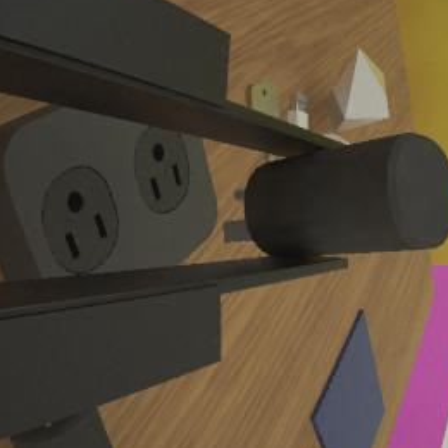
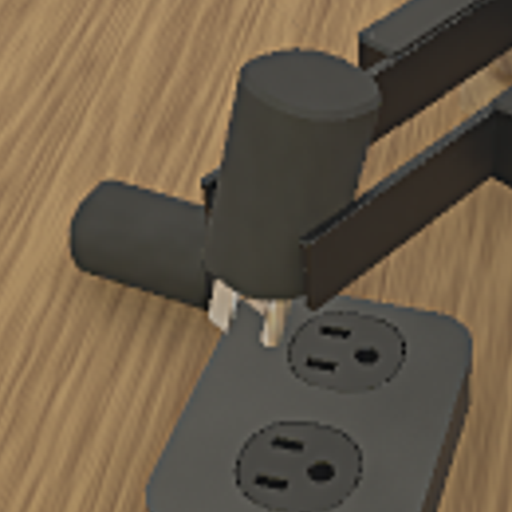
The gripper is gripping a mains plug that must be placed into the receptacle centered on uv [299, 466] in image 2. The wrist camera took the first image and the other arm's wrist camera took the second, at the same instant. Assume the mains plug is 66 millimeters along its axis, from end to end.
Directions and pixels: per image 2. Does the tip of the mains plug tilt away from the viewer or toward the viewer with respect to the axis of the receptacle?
Toward
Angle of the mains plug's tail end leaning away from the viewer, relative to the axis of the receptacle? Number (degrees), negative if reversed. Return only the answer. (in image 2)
6
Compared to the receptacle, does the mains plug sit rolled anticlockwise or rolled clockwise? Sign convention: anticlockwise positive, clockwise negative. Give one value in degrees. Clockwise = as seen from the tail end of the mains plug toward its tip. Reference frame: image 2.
-27
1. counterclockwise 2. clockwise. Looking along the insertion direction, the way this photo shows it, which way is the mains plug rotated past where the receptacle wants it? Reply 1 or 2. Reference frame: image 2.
2
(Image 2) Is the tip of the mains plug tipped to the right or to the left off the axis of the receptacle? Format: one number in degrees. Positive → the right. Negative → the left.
-17
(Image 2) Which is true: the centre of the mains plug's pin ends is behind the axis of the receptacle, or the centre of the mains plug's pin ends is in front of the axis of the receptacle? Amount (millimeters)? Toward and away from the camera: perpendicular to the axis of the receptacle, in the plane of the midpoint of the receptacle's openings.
Behind, 14.8 mm
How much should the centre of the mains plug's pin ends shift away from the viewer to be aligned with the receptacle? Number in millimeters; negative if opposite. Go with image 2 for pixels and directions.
-14.8
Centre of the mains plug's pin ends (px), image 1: (239, 215)
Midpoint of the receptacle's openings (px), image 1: (163, 168)
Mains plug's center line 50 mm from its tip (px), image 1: (374, 197)
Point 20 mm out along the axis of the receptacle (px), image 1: (209, 166)
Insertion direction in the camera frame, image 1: [-0.93, -0.02, 0.36]
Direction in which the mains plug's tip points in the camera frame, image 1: [-0.78, 0.09, 0.61]
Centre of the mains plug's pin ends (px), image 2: (253, 328)
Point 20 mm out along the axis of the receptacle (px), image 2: (293, 413)
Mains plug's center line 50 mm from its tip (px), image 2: (297, 144)
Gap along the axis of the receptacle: 35.2 mm
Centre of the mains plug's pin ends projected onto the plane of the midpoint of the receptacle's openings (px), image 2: (265, 425)
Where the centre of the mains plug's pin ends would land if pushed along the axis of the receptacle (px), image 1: (154, 213)
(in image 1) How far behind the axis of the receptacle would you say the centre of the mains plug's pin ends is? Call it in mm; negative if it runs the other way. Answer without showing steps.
-4.9
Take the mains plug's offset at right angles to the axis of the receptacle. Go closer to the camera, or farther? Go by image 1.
Farther.
